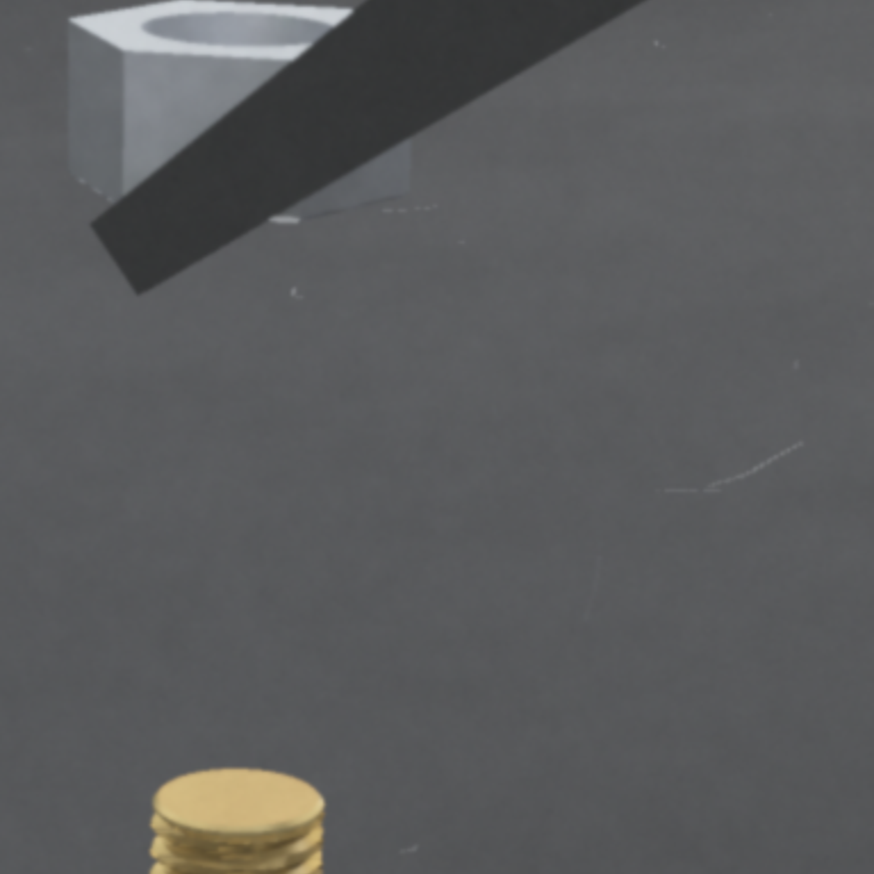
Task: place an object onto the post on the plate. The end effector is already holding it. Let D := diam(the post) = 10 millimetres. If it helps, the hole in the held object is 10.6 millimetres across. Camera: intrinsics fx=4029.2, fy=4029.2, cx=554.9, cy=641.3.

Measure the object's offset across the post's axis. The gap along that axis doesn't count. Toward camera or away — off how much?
0.8 mm toward the camera.

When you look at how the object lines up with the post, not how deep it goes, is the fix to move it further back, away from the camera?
Yes
